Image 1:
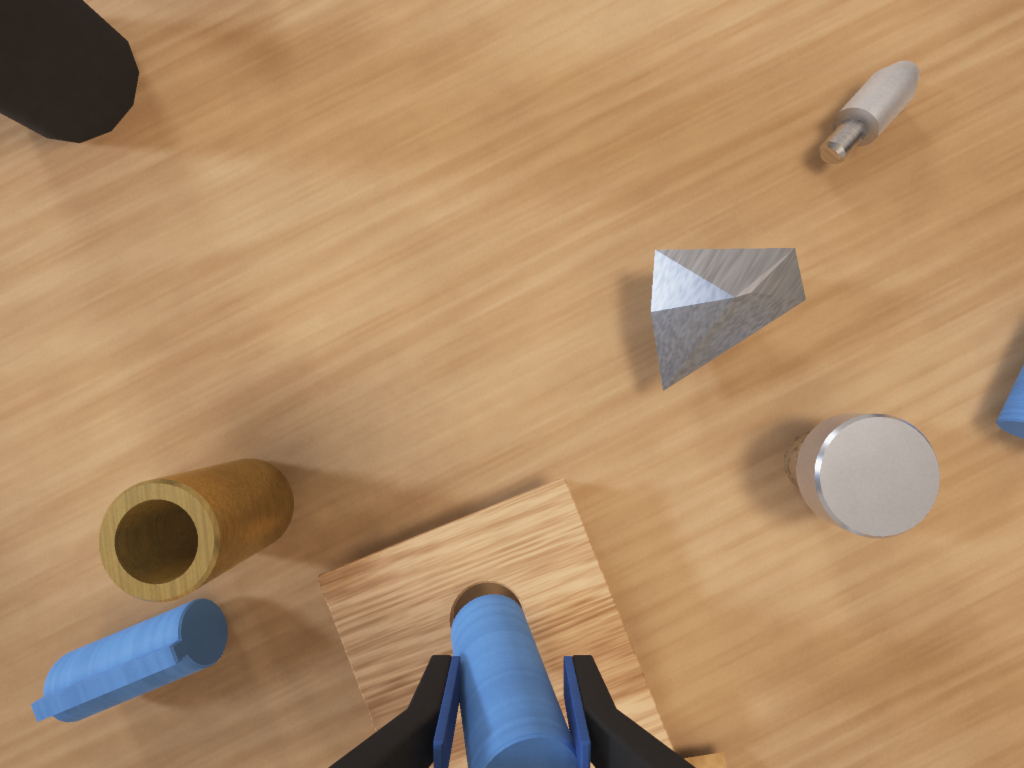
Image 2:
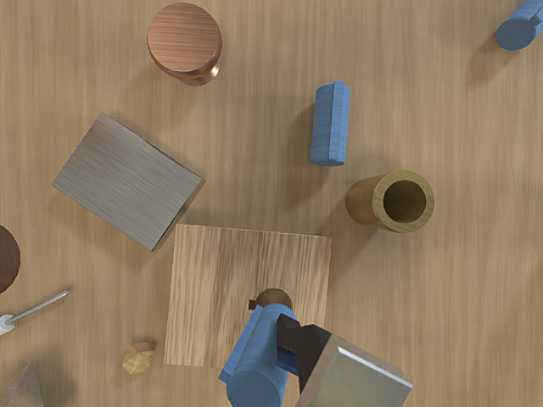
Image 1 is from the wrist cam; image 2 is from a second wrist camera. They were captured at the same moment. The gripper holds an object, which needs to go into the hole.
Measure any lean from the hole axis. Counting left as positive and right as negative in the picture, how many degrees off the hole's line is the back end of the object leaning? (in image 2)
15°
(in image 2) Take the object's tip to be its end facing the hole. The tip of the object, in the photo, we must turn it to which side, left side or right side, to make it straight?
left
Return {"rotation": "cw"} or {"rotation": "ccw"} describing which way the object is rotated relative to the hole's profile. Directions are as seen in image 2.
{"rotation": "cw"}
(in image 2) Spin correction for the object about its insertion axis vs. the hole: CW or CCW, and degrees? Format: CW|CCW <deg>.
CCW 22
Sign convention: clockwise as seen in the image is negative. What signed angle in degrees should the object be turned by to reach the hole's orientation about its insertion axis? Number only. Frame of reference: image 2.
22
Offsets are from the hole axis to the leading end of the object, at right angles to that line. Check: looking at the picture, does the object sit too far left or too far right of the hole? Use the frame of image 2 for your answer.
Too far right
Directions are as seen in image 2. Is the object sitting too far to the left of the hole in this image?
No
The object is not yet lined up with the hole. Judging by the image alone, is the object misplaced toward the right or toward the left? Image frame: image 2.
Toward the right
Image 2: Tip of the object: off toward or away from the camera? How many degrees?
Toward, 6°
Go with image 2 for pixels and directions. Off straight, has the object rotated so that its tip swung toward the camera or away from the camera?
Toward the camera
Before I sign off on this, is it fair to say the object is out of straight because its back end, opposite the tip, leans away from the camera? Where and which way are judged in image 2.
Yes
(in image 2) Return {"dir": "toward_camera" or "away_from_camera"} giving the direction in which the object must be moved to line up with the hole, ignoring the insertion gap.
{"dir": "toward_camera"}
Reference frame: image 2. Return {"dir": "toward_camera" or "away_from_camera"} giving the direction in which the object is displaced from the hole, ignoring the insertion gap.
{"dir": "away_from_camera"}
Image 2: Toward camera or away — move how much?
3 mm toward the camera.
